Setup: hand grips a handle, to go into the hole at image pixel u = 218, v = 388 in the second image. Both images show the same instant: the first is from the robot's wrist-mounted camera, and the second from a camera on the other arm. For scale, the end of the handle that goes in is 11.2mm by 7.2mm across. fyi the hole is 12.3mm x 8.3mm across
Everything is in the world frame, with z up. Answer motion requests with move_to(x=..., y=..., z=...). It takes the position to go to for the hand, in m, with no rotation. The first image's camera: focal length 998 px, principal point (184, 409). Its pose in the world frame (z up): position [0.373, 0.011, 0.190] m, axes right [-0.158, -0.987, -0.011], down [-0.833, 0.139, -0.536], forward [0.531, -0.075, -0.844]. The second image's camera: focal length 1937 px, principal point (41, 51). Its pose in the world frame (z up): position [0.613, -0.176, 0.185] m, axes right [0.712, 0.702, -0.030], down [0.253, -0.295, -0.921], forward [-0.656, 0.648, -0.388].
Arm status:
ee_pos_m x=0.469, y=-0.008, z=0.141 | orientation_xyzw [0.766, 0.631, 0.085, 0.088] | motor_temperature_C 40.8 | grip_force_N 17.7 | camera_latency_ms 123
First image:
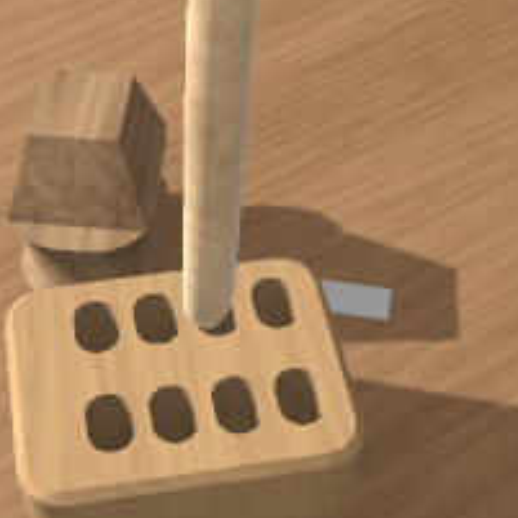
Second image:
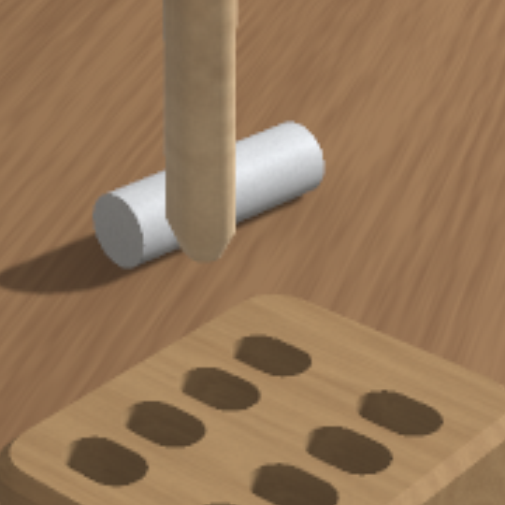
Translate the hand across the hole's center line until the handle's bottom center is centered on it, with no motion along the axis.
move_to(x=0.467, y=-0.002, z=0.141)
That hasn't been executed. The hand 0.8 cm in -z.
move_to(x=0.469, y=-0.008, z=0.133)
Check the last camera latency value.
123 ms
